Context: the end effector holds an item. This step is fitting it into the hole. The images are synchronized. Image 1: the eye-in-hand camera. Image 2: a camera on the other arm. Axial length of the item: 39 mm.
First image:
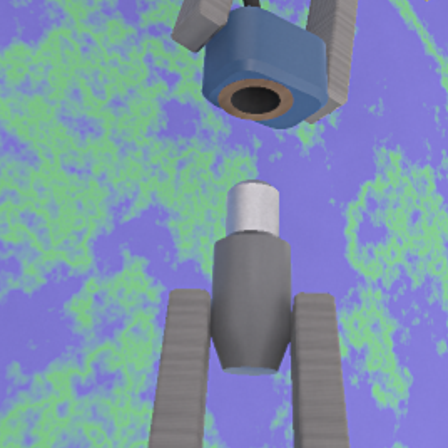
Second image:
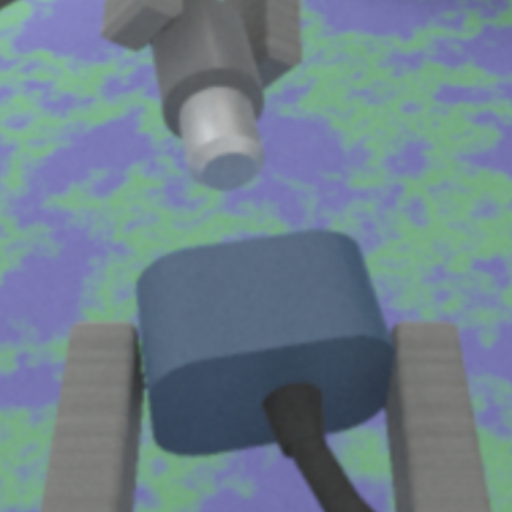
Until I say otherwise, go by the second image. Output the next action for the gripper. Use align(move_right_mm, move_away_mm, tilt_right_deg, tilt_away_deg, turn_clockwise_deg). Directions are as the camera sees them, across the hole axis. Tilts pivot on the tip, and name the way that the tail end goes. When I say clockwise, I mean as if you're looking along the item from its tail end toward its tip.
align(1.3, -1.4, 0, 0, 0)
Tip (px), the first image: (253, 187)
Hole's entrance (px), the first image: (255, 100)
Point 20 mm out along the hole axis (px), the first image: (253, 176)
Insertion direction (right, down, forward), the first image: [0.03, -0.88, 0.48]
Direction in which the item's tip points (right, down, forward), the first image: [0.03, -0.88, 0.48]
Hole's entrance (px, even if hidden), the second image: (264, 283)
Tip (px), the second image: (229, 171)
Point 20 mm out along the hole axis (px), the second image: (238, 171)
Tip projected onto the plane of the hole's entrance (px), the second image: (256, 291)
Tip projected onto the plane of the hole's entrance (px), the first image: (255, 105)
